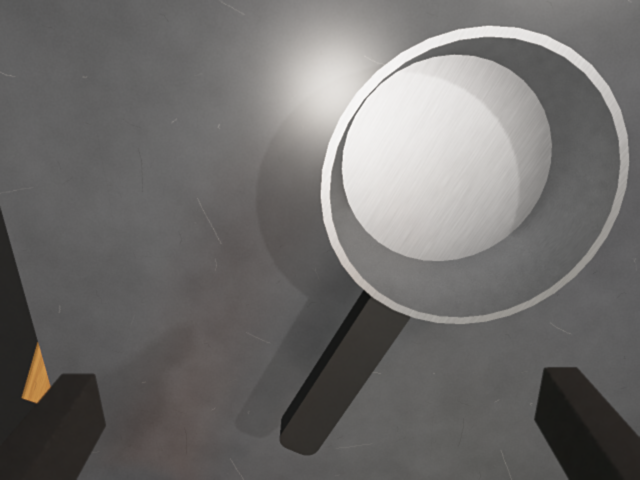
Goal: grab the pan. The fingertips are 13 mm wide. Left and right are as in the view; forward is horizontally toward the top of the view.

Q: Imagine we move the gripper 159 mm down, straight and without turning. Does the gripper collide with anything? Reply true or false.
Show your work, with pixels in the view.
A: Path of the gripper's tip: [320, 397] to [317, 185]
Height above the table: 168 mm to 9 mm
Nothing is in the way.
Answer: false

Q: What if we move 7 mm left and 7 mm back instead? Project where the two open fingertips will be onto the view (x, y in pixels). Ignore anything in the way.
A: [72, 429] and [498, 423]
